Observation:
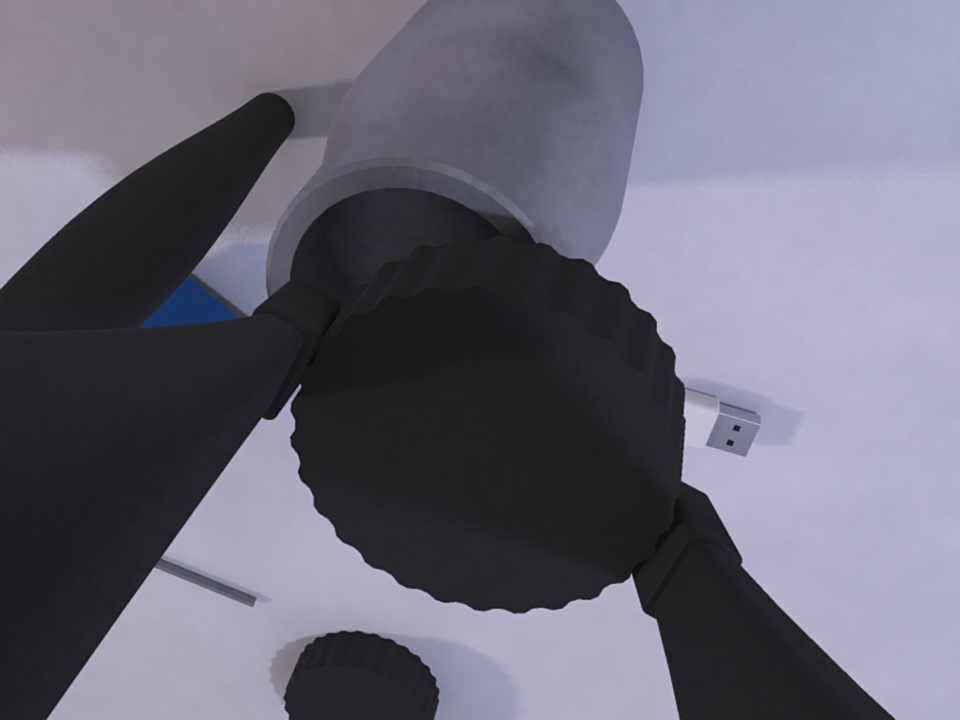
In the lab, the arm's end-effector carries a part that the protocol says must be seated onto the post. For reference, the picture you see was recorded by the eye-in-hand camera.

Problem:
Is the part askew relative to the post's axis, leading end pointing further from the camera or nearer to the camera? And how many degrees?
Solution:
further, 1°

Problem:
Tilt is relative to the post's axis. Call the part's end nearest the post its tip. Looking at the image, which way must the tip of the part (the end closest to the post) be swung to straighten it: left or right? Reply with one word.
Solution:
left

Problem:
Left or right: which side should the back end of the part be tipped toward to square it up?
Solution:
Right

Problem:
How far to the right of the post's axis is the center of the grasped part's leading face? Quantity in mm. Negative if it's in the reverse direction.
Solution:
17.8

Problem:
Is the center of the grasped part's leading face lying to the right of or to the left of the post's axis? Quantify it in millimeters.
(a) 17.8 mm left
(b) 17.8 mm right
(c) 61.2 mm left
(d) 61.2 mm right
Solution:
b

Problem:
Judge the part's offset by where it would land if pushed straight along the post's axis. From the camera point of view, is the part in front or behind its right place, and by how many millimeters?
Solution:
Behind, 5.2 mm

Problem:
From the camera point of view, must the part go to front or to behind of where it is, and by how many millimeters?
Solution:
To front, 5.2 mm
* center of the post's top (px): (411, 305)
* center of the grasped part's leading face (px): (500, 403)
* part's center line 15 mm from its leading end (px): (479, 462)
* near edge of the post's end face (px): (455, 178)
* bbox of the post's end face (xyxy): [269, 166, 558, 426]
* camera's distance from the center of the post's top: 15.6 cm
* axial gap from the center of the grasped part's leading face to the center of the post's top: 7.7 mm
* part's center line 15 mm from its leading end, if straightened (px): (481, 465)
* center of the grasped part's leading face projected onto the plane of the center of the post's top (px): (509, 374)
